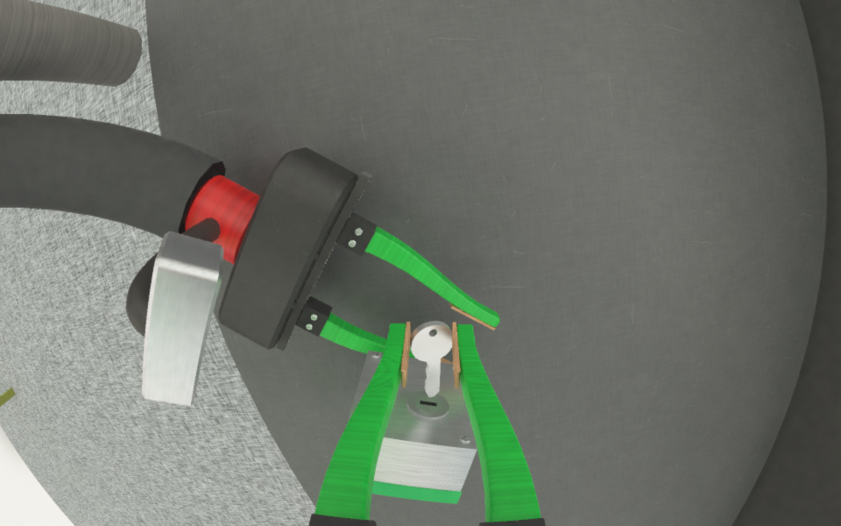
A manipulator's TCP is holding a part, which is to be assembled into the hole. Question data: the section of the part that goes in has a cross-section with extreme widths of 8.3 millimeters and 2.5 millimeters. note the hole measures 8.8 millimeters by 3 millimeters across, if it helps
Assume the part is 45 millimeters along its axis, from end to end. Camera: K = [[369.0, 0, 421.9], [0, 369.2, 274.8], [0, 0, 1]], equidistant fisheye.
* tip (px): [430, 395]
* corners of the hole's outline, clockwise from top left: [420, 400], [436, 403], [436, 406], [420, 404]
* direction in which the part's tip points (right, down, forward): [0.00, 0.90, 0.44]
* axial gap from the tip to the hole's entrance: 6.7 mm
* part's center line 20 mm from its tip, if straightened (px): [438, 363]
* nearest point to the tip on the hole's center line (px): [430, 393]
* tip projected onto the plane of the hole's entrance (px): [428, 405]

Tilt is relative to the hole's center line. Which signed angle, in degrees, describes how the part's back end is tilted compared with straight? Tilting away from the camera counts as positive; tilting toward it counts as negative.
-10°

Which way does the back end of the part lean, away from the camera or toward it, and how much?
Toward the camera, 10 degrees.

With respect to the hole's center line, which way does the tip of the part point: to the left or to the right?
right

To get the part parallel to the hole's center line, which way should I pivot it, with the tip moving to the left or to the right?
left

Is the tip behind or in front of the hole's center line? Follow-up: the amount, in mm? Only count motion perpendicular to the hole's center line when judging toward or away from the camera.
1.5 mm in front

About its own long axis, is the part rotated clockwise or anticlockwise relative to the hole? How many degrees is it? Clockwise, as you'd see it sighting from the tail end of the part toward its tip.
19° anticlockwise

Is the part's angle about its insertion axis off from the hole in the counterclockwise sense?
Yes.

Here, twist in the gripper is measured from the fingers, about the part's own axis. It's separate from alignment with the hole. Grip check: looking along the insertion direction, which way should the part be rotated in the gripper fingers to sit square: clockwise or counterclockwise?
Clockwise

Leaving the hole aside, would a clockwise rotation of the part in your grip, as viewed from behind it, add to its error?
No
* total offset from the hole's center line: 1.5 mm
